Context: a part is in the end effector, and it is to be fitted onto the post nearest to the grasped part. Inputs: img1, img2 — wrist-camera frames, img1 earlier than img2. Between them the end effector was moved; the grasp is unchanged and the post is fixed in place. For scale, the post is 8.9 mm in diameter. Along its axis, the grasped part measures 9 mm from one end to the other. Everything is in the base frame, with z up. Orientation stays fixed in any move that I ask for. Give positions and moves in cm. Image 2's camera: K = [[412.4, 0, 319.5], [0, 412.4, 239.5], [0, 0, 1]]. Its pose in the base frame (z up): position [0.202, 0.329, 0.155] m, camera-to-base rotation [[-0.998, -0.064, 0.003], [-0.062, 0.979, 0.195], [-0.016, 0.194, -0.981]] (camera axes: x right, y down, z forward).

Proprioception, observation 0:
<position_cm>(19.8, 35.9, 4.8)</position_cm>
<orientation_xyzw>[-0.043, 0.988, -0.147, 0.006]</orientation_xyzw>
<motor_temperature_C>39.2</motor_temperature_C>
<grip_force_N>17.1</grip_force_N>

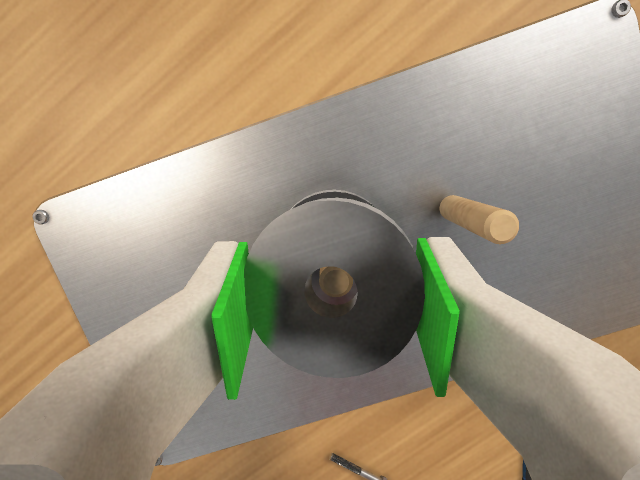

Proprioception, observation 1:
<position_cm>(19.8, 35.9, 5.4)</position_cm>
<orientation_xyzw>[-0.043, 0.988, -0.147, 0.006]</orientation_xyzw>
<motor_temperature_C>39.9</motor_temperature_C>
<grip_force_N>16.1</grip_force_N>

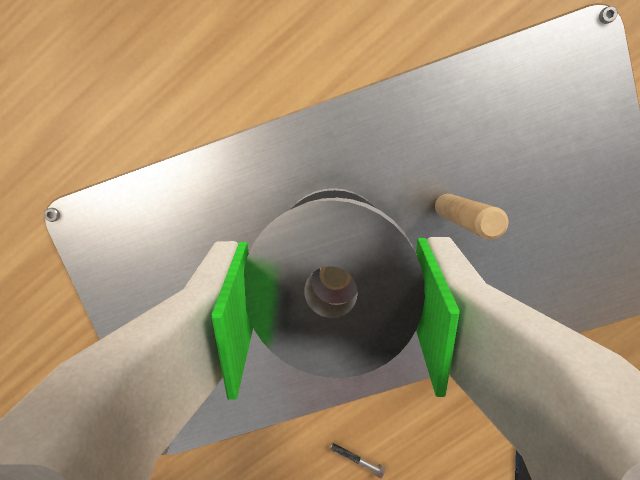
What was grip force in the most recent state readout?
16.1 N
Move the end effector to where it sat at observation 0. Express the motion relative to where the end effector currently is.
(0.0, 0.0, -0.6)
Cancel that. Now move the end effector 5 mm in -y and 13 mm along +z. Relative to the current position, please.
(0.0, -0.5, 1.3)
